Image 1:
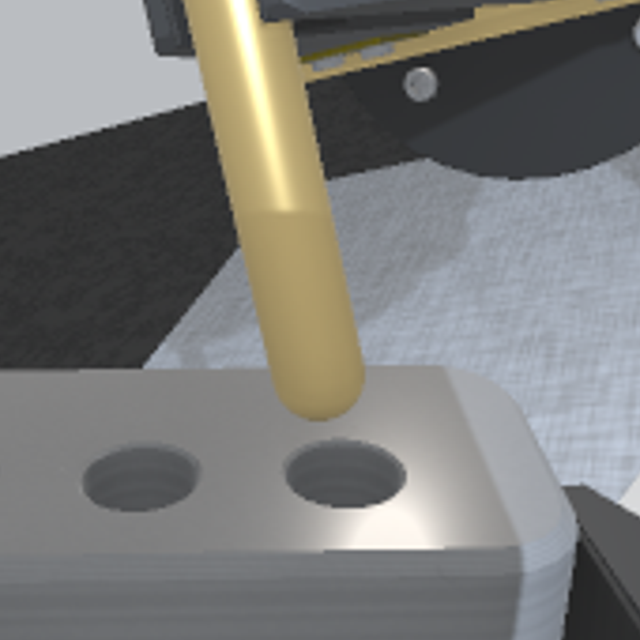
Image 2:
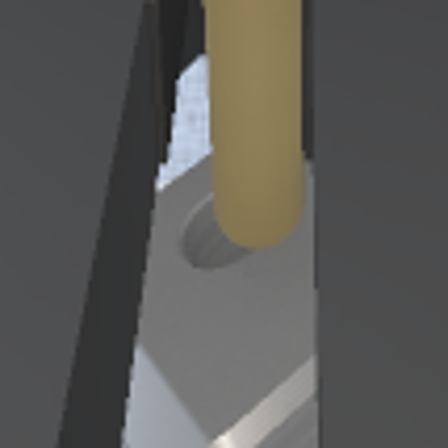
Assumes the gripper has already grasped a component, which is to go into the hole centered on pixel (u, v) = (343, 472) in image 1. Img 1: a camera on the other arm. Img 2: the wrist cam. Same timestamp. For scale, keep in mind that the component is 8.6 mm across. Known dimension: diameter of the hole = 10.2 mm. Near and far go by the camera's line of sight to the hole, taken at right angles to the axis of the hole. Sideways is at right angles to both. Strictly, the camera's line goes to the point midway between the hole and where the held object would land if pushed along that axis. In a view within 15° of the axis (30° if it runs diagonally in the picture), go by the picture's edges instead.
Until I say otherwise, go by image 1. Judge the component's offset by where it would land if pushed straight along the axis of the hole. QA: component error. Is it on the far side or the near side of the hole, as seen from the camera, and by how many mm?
Far side, 6 mm

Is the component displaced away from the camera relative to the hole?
Yes

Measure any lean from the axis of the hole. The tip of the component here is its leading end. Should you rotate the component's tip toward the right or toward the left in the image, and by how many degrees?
Toward the left, 14°

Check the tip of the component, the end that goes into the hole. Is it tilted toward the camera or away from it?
Toward the camera

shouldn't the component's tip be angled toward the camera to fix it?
no
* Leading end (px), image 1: (328, 417)
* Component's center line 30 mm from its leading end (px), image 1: (255, 94)
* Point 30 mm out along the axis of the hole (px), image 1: (357, 138)
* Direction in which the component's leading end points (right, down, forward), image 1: [0.23, 0.96, 0.19]
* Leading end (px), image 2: (260, 232)
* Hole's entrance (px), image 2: (229, 222)
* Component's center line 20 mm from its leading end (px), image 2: (255, 57)
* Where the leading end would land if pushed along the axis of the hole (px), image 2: (267, 248)
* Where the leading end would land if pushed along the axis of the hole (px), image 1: (327, 435)

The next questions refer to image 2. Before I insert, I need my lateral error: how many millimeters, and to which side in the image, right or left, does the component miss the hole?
2 mm, right

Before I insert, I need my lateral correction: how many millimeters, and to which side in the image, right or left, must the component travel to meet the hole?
2 mm, left
